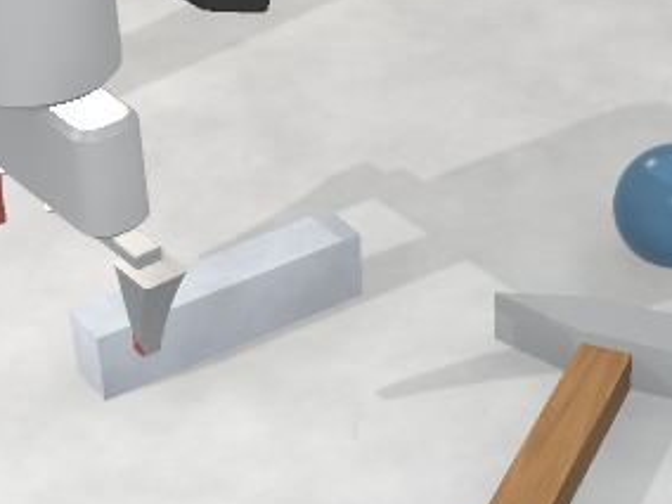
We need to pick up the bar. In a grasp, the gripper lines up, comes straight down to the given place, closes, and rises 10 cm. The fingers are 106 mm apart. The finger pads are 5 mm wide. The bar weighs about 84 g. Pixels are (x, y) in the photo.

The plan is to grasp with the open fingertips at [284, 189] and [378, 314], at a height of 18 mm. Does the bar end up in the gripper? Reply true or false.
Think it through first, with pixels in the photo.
Way in: clear.
The fingers overlap it by 14 mm from their tips.
Width at the pads: 25 mm
Once gripped, the pads press on it about 10° from head-on.
Weight: about 84 g
Center of mass: [221, 301], 56 mm horizontally from the middle of where it's gripped
The pads can hold that.
Answer: true
